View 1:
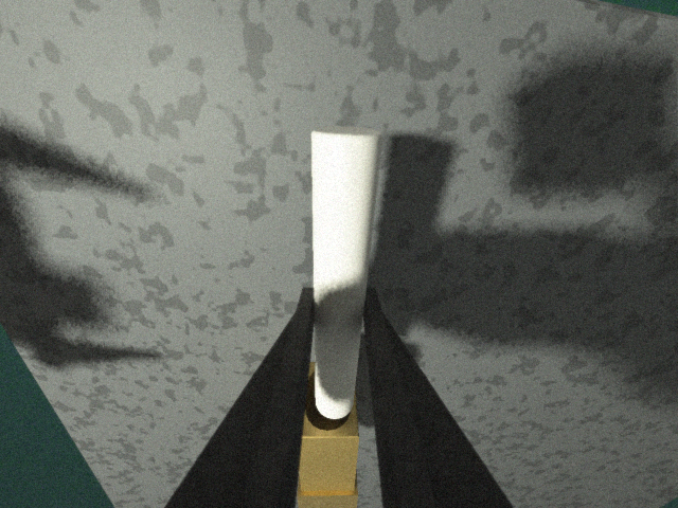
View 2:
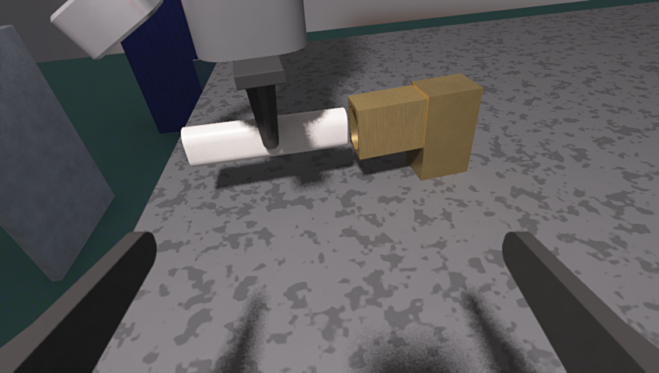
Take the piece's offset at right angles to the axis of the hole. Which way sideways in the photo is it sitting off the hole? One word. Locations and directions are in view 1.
right
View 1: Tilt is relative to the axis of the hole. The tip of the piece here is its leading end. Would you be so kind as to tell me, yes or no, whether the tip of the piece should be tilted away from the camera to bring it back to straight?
No
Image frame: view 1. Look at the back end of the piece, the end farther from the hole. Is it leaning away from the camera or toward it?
Toward it
